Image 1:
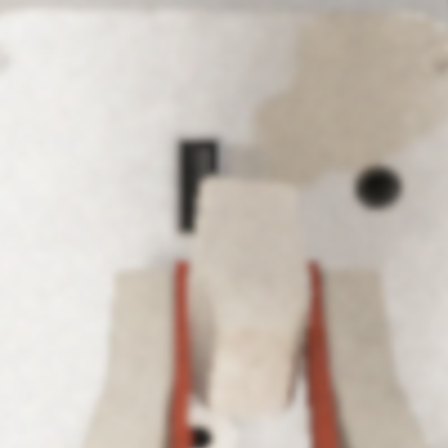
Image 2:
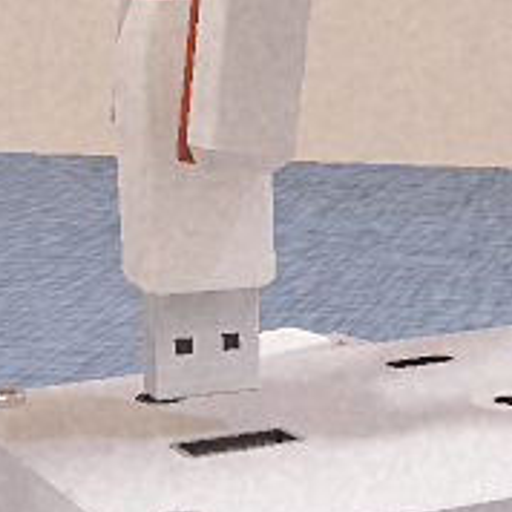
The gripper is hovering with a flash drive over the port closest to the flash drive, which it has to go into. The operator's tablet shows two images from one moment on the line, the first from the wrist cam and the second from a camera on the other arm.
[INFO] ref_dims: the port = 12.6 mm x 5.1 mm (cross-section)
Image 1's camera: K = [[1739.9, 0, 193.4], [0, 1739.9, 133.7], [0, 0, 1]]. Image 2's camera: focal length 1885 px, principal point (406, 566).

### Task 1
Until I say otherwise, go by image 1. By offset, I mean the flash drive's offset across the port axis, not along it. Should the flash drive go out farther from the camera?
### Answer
Yes
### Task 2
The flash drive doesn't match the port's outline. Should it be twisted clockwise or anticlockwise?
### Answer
anticlockwise
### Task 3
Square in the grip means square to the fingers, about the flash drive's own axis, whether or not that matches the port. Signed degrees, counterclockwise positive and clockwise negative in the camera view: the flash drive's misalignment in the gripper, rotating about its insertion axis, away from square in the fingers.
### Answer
-5.8°
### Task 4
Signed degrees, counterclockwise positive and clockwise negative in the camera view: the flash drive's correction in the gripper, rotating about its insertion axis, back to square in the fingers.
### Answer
5.8°
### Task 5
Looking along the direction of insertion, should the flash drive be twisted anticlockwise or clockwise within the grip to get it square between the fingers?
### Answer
anticlockwise
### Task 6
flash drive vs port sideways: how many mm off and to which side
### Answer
5.0 mm, right
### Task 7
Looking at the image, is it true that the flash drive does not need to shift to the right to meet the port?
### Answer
Yes
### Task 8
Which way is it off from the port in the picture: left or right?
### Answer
Right
